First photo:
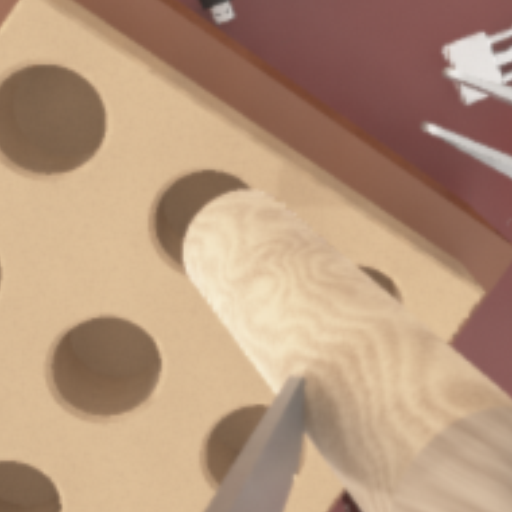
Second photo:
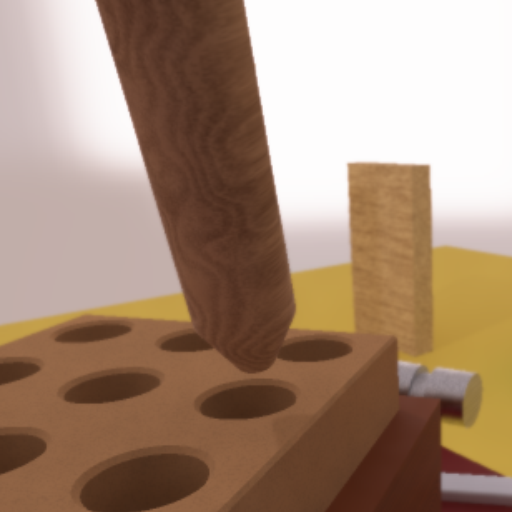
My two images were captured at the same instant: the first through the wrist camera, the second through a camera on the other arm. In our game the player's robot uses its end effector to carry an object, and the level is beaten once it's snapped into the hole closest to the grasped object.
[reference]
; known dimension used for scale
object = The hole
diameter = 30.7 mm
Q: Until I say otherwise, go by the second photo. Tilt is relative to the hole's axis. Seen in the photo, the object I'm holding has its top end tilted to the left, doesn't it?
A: Yes
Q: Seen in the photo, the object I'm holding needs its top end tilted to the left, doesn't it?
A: No
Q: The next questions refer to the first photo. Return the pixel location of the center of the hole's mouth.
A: (209, 223)
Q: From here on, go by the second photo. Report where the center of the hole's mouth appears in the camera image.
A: (248, 397)
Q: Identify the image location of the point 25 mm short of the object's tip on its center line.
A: (240, 294)
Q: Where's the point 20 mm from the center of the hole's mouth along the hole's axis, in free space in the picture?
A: (241, 338)
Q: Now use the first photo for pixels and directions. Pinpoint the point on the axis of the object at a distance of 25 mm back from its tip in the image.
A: (250, 255)
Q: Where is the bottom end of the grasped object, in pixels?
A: (219, 222)
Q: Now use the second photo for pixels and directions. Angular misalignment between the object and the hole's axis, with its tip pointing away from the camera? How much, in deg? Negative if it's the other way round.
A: +19
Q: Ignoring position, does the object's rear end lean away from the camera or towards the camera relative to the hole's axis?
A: Towards
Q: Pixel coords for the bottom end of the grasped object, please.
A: (255, 360)
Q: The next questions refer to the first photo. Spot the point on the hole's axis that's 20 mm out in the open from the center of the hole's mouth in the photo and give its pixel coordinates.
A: (207, 241)
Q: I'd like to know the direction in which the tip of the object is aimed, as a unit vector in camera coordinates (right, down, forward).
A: [-0.49, -0.28, 0.83]
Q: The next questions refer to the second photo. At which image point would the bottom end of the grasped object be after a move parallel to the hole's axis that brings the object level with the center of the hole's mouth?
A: (260, 399)
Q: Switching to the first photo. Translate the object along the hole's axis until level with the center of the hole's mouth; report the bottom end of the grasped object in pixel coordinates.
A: (220, 211)
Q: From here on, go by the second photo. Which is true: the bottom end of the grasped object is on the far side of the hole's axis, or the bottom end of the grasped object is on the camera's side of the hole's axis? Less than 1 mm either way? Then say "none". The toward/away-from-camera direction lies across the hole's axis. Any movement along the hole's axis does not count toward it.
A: Camera's side
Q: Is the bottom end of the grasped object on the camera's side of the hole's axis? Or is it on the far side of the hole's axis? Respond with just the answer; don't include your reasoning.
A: Camera's side
